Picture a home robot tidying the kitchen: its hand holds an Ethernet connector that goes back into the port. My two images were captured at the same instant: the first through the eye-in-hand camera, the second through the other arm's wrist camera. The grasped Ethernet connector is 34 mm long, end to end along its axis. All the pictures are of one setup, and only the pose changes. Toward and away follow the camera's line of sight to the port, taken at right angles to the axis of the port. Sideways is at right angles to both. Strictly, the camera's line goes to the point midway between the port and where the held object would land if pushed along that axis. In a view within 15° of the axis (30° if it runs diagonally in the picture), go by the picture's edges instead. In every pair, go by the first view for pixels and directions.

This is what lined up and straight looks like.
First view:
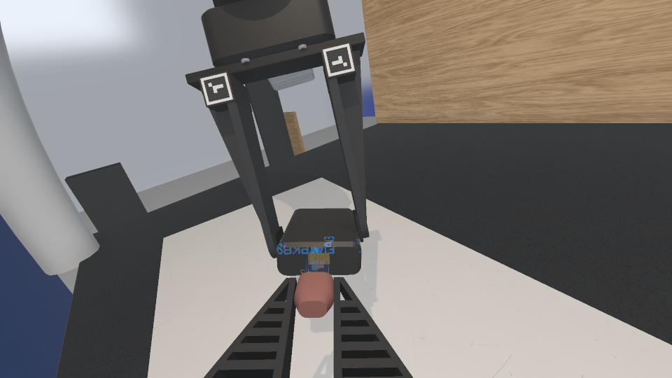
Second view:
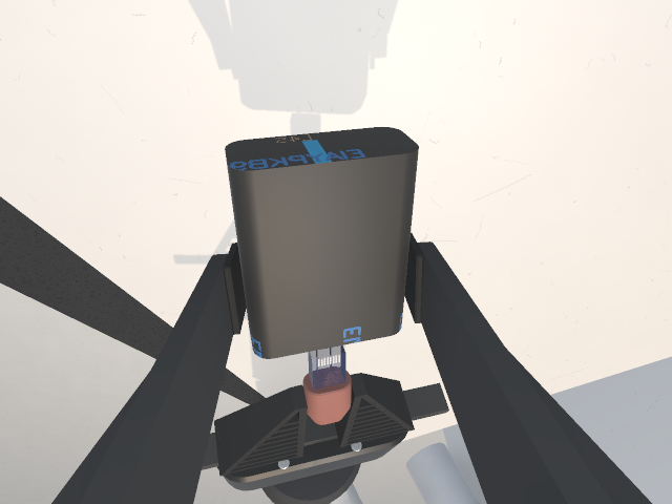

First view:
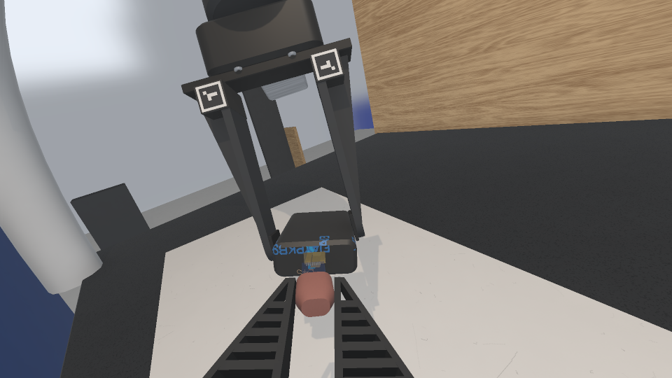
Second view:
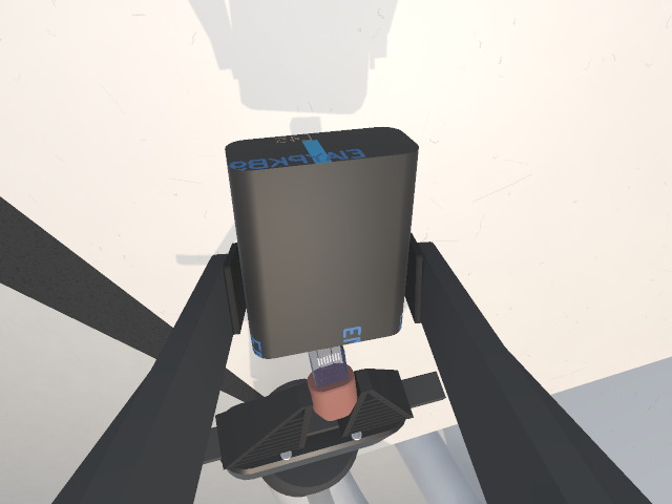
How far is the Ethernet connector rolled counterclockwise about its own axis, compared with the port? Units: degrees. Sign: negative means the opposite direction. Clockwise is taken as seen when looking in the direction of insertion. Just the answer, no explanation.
-1

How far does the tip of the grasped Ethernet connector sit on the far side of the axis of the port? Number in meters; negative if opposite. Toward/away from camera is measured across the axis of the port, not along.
0.0015

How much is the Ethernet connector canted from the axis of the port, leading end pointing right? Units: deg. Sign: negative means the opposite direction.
-6

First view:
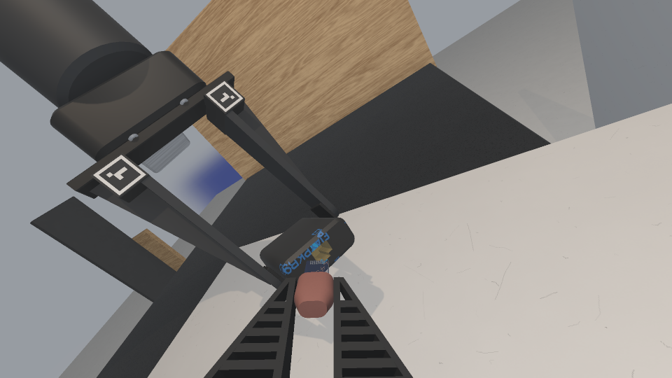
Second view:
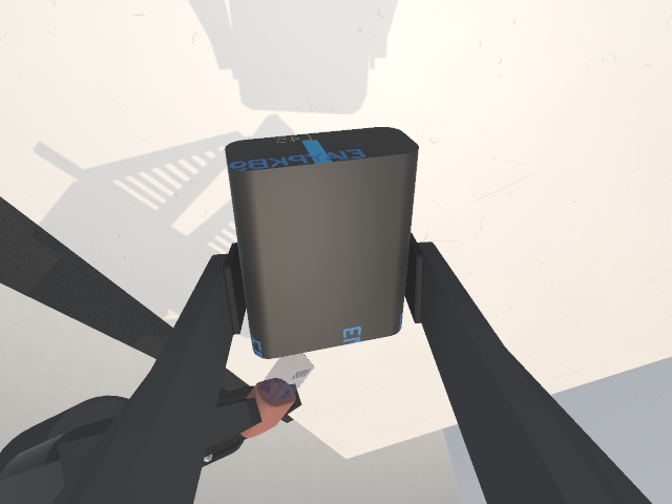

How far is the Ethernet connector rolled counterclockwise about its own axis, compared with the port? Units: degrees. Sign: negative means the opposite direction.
-29

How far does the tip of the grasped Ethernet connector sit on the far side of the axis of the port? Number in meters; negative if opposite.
-0.0052

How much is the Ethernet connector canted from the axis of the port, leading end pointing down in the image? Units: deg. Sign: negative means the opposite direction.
-28

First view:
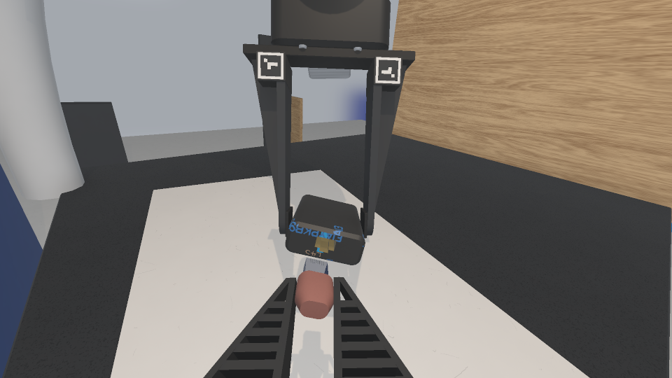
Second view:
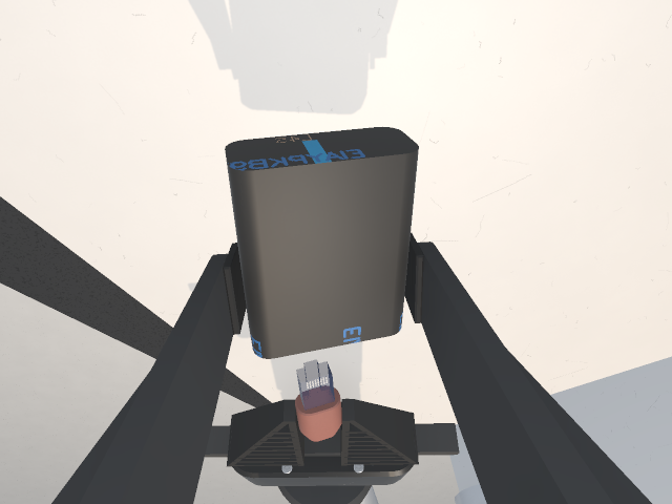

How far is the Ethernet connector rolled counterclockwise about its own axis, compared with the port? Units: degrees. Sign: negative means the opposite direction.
-2

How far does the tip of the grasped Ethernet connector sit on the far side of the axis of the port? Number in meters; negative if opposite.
0.0027

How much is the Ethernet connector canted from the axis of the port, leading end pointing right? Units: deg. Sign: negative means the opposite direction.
-4

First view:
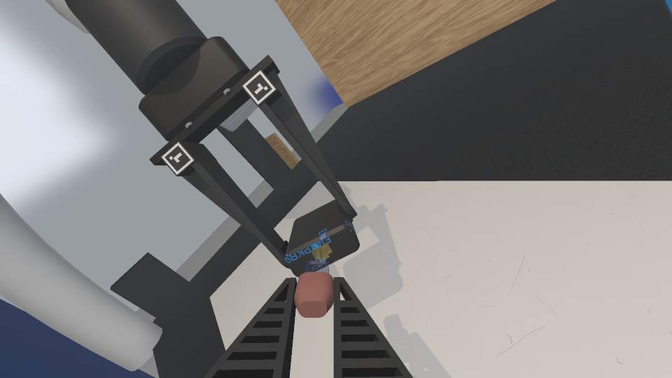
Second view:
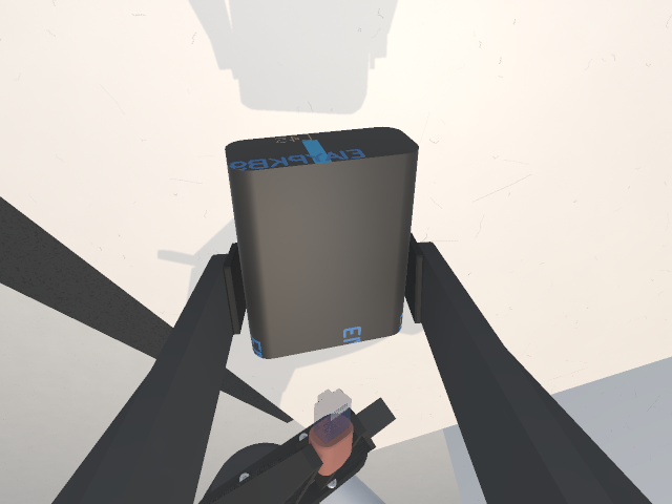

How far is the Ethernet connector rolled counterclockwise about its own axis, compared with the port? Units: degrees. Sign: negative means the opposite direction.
-26

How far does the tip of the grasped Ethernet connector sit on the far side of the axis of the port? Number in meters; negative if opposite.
-0.0057

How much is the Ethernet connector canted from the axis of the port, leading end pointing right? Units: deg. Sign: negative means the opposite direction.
4

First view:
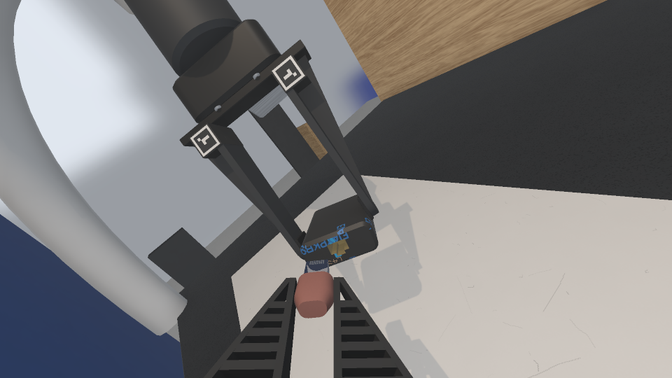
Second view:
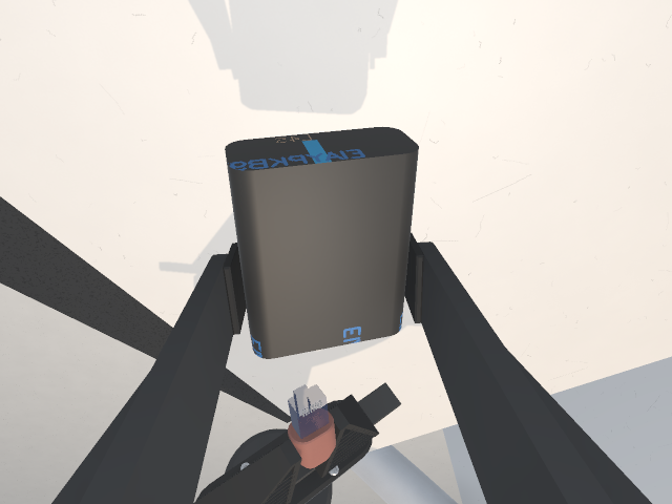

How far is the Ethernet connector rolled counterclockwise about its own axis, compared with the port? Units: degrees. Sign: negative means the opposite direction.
-18

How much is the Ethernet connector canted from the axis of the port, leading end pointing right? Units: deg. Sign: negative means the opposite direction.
-3
